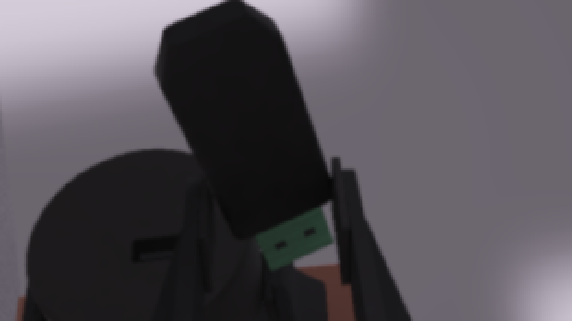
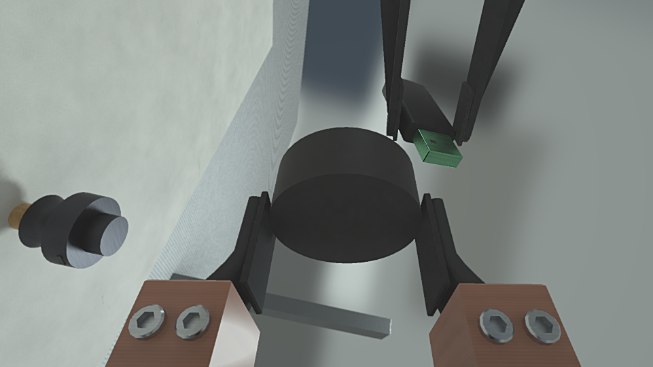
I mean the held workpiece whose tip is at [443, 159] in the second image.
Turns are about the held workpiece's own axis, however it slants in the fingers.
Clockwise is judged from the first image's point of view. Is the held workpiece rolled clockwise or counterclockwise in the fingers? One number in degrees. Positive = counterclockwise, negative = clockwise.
17
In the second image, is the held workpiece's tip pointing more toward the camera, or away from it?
Toward
